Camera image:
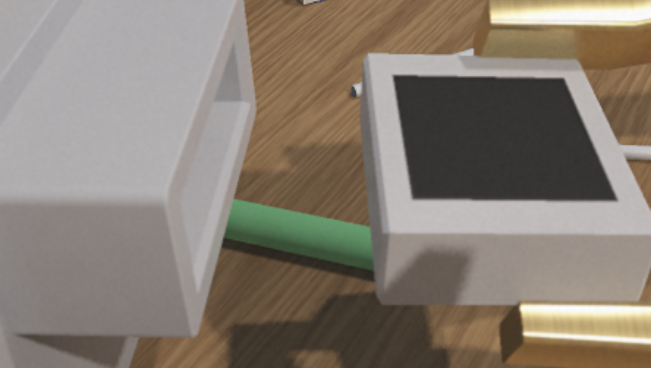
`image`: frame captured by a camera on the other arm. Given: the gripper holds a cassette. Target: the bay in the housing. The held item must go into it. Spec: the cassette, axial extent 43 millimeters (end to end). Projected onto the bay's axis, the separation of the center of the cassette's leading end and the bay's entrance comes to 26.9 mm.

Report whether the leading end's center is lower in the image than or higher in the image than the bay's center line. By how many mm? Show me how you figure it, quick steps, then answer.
Leading end at (369,166), bay at (221,143)
Gap along the axis ≈ 26.9 mm
Pushed straight in, it lands at (219,165)
Its miss has a component of 21.4 px down in the image
Scale that way ≈ 5.55 px/mm
Offset = 21.4 / 5.55 = 3.9 mm
Answer: 3.9 mm lower
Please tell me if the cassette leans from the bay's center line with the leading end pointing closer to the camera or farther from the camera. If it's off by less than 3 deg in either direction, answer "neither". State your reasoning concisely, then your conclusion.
Leading end at (369,166)
30 mm back along its center line: (535,168)
If it were straight, that would be at (540,167)
The difference has a component of 3.2 px farther from the camera
At about 0.76 px/mm, that's 3.2 / 0.76 = 4.2 mm
Its tail end leans asin(4.2 / 30) = 8° that way, so its leading end points closer to the camera
Answer: Closer
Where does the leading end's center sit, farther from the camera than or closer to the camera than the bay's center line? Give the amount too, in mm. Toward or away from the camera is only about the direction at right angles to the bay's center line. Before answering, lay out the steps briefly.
Leading end at (369,166), bay at (221,143)
Gap along the axis ≈ 26.9 mm
Pushed straight in, it lands at (219,165)
Its miss has a component of 1.7 px closer to the camera
Scale that way ≈ 1.21 px/mm
Offset = 1.7 / 1.21 = 1.4 mm
Answer: 1.4 mm closer
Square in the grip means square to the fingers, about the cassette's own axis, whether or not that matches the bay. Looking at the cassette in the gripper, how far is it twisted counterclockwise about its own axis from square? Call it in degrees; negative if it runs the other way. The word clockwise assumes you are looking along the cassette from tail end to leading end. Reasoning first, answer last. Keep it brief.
Across its leading end, its midline runs from (366,195) to (371,135)
Square in the fingers, that would run from (366,181) to (372,149)
So it's rolled about 27° clockwise
Answer: -27
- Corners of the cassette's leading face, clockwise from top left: (363,59), (382,233), (376,296), (359,116)
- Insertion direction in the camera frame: [-1.00, -0.01, 0.08]
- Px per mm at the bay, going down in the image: 5.5
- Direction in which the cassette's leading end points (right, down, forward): [-1.00, -0.01, -0.06]
